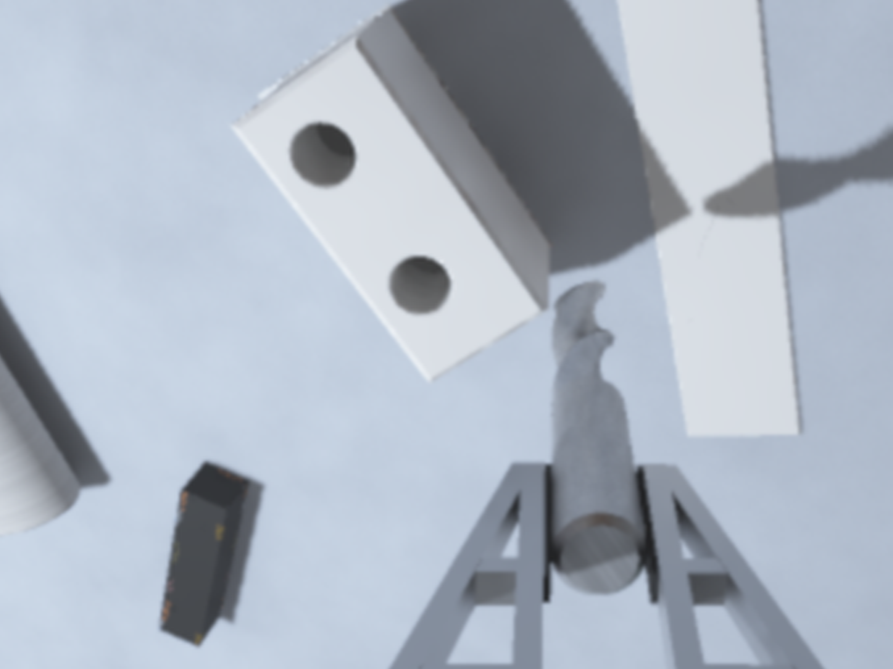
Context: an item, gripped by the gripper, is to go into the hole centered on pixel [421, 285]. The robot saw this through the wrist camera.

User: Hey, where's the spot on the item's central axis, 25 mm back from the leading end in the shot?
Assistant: [583, 338]

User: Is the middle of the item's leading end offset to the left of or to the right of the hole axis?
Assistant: right

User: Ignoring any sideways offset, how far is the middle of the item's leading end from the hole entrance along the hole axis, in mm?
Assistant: 0.3 mm

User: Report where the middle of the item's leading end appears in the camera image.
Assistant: [580, 297]

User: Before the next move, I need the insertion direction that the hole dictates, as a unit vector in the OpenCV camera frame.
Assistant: [-0.03, -0.45, 0.89]

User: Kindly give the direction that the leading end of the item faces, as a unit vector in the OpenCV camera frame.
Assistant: [-0.04, -0.42, 0.91]

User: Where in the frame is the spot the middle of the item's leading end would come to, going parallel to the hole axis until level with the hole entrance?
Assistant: [579, 297]

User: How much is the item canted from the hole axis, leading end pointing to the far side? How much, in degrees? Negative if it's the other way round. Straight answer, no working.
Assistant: 2

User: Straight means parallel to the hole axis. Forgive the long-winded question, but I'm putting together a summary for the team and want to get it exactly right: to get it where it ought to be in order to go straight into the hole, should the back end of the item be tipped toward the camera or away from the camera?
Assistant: Away

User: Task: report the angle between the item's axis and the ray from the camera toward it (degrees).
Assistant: 18
